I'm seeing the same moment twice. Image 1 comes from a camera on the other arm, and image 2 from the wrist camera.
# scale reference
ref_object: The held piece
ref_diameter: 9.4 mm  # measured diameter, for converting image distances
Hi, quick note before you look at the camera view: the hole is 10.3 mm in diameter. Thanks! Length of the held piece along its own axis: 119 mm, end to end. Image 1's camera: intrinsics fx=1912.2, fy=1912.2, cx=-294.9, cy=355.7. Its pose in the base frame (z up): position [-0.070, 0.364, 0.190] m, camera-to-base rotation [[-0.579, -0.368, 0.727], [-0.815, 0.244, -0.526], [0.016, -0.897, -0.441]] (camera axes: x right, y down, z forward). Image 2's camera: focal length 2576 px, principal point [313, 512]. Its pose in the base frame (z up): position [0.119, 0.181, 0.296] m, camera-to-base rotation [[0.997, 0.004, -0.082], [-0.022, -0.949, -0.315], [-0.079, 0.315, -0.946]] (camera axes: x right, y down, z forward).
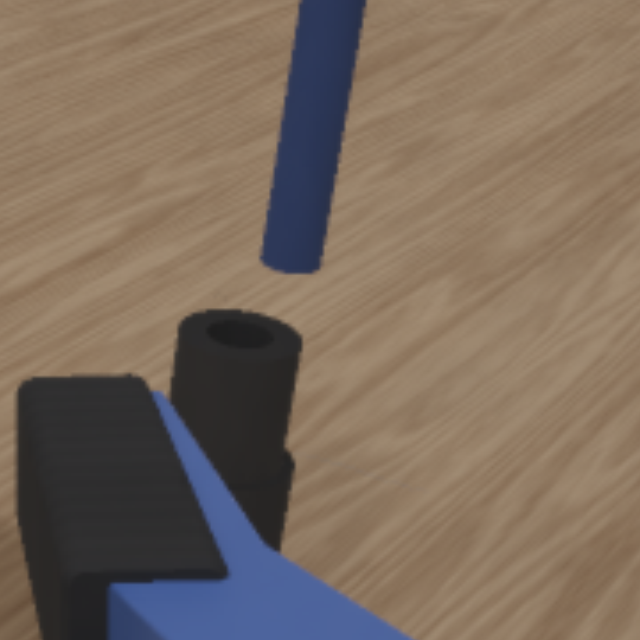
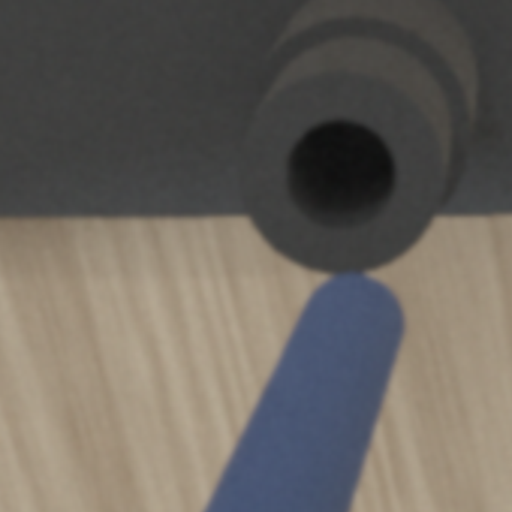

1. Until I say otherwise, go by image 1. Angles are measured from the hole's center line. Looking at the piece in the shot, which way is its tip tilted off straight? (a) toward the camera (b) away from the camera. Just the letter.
b
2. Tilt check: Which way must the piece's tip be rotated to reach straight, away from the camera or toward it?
The tip must be rotated 2.1° toward the camera.
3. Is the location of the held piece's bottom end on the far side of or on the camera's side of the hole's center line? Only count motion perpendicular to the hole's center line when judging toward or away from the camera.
far side
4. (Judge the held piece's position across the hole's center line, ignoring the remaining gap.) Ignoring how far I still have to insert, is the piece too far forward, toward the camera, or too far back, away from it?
It's too far back.
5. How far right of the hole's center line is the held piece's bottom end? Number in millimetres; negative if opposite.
6
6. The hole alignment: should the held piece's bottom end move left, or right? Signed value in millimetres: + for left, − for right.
6
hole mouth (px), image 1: [240, 334]
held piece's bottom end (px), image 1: [290, 261]
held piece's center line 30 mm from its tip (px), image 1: [319, 83]
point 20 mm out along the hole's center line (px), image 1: [258, 216]
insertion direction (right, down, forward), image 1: [-0.02, 0.90, 0.44]
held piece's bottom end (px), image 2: [353, 324]
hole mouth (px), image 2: [340, 174]
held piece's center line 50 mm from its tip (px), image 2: [293, 475]
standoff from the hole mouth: 9 mm
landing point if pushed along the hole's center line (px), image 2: [359, 300]
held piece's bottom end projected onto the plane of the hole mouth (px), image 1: [282, 313]
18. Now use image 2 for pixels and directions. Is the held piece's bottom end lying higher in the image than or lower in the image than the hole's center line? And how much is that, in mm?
lower, 12 mm
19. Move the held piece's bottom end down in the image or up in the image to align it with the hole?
up
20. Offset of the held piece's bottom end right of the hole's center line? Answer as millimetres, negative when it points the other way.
2
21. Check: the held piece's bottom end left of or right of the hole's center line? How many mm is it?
right, 2 mm
